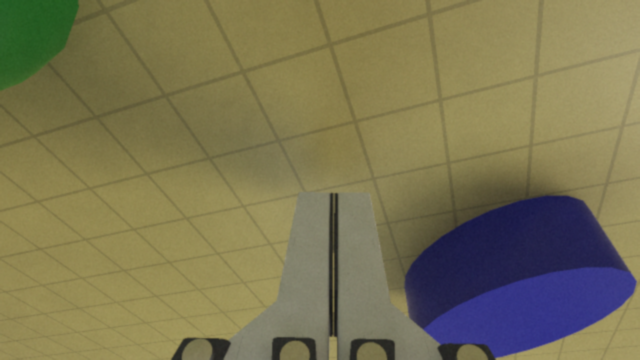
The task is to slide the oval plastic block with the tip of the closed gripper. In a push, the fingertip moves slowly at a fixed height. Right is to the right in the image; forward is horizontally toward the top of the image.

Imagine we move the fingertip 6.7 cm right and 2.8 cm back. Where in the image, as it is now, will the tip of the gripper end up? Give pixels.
[555, 286]

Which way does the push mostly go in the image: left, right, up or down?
right

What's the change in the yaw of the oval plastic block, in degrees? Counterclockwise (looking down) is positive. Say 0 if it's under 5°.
-48
